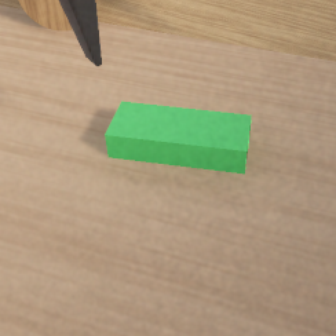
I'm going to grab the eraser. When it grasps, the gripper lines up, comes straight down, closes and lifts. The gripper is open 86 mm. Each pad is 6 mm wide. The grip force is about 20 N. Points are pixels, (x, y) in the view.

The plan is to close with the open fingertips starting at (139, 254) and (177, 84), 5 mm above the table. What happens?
It's held firmly, and lifts cleanly.
